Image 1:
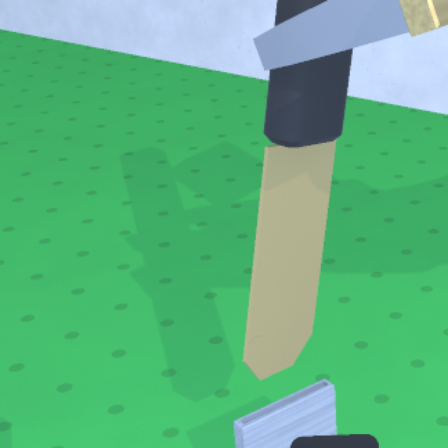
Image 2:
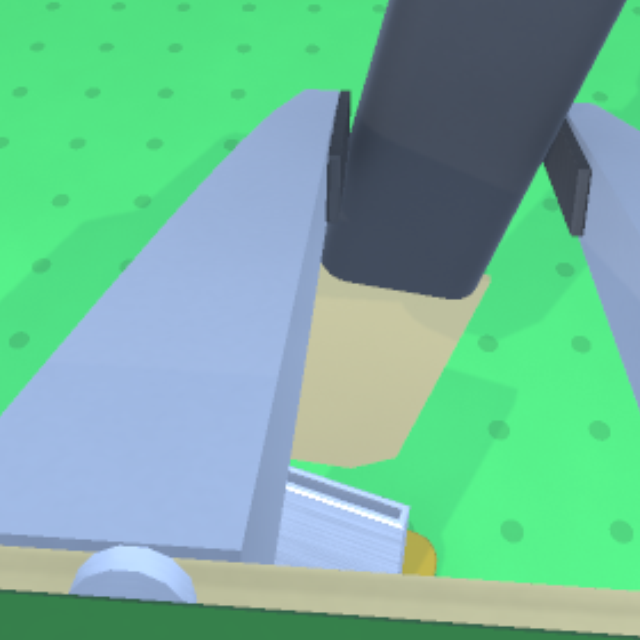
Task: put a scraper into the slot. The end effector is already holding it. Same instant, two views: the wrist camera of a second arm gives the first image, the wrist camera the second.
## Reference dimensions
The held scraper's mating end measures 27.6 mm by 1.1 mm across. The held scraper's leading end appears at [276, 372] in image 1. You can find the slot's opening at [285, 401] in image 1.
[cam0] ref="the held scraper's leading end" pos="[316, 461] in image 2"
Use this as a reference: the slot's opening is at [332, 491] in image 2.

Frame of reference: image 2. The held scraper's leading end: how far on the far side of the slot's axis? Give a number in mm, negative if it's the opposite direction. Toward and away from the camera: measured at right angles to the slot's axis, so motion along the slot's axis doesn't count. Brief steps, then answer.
Image 2: bottom at [316, 461], slot at [332, 491]
Image 1: bottom at [276, 372], slot at [285, 401]
Let g be the gap along the axis, d the offset away from image 2's camera, and s the offset to the right in image 2
s ≈ -3.0 mm
In image 2 it looks 5.3 mm out along the axis: 0.43 g + 0.9 d + 0.02 s = 5.3
In image 1 it looks 8.3 mm out along the axis: 0.81 g + 0.36 d + 0.45 s = 8.3
Solving: g = 11.8 mm, d = 0.3 mm
=> 0.3
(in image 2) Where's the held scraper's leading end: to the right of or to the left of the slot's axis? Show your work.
Bottom at [316, 461], slot at [332, 491]
Gap along the axis ≈ 11.8 mm
Pushed straight in, it lands at [317, 490]
Its miss has a component of 14.8 px left
Scale that way ≈ 4.98 px/mm
Offset = 14.8 / 4.98 = 3.0 mm
=> Left
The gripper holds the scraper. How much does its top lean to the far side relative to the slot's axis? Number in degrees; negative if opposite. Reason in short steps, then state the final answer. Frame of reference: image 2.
Bottom at [316, 461]
50 mm back along its center line: [371, 325]
If it were straight, that would be at [313, 305]
The difference has a component of 17.1 px to the near side
At about 5.35 px/mm, that's 17.1 / 5.35 = 3.2 mm
Its top leans asin(3.2 / 50) = 4° that way, so its bottom points to the far side
=> -4
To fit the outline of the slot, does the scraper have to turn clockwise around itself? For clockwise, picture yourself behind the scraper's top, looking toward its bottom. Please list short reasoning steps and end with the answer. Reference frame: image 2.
Across its bottom, its midline runs from [282, 456] to [350, 466]
Matched to the slot, that would run from [284, 447] to [349, 475]
So it's rolled about 15° counterclockwise
=> Yes
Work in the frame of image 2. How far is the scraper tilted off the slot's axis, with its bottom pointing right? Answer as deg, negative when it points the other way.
-10
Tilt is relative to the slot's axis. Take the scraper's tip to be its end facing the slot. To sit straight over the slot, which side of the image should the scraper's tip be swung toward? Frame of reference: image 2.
Right
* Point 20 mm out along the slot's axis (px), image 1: [281, 342]
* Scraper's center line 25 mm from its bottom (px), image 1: [285, 290]
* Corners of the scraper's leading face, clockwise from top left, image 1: [258, 379], [291, 364], [292, 365], [260, 380]
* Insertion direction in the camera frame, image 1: [-0.01, 0.92, 0.39]
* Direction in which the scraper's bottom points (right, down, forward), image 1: [-0.15, 0.95, 0.27]
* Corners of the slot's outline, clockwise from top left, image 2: [267, 463], [402, 509], [398, 519], [263, 473]
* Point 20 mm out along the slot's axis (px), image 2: [332, 441]
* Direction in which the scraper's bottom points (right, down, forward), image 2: [-0.19, 0.68, 0.71]
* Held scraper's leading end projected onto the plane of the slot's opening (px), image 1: [278, 407]
